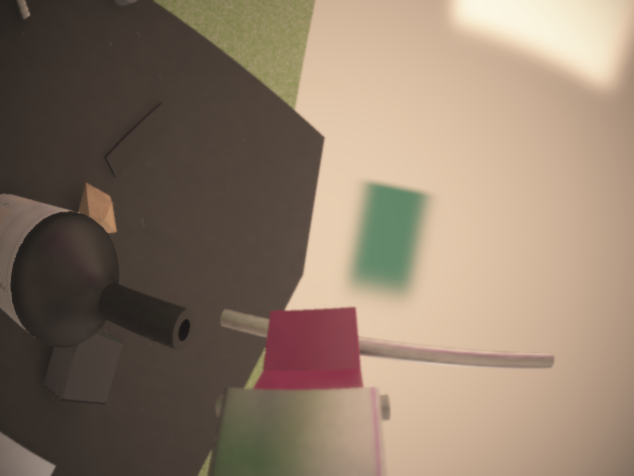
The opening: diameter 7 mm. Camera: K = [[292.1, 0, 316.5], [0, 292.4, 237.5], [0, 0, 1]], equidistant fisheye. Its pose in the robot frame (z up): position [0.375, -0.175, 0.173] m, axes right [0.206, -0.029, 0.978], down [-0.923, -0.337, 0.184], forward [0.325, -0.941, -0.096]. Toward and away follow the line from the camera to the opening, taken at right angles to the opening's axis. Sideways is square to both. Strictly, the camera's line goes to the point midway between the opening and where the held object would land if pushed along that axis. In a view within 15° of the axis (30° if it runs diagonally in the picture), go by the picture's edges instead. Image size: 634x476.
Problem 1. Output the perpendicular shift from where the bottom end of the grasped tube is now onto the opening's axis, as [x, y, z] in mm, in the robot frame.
[-7.2, 2.1, 0.0]

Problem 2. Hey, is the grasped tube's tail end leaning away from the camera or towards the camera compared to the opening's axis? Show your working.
If it were straight, the grasped tube would be seen about 70° from end-on
It's seen about 67° from end-on
Its tail end leans 70 - 67 = 3° towards the camera, so its tip points away from the camera
=> Towards

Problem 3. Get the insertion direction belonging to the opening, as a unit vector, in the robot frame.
[0.00, 0.00, -1.00]

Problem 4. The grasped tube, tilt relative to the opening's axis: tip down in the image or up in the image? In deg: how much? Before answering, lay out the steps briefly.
Tip at (224, 317)
50 mm back along its center line: (396, 351)
If it were straight, that would be at (394, 353)
The difference has a component of 2.5 px up in the image
At about 3.54 px/mm, that's 2.5 / 3.54 = 0.7 mm
Its tail end leans asin(0.7 / 50) = 1° that way, so its tip points down in the image
=> 1 degree down

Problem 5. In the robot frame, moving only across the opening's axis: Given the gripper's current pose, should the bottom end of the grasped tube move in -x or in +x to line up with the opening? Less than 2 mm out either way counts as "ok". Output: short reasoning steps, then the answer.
Move down in the image ≈ 7.3 mm, along [-1.00, 0.06, 0.00]
Move away from the camera ≈ -1.7 mm, along [-0.06, -1.00, 0.00]
x: 7.3 × -1.0 + -1.7 × -0.06 = -7.2 mm
=> -x

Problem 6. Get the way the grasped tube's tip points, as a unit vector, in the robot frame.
[-0.02, -0.06, -1.00]

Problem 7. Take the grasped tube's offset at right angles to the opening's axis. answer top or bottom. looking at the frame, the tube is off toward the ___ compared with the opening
top

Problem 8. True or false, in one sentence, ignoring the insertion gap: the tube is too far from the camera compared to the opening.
True, it is too far from the camera.

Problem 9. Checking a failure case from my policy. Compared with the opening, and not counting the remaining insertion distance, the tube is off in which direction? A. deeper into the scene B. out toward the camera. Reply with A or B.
A
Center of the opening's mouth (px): (184, 330)
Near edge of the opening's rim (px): (179, 328)
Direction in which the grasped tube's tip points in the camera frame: [-0.98, -0.15, 0.15]
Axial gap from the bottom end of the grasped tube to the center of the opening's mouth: 10.8 mm
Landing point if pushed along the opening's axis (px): (193, 308)
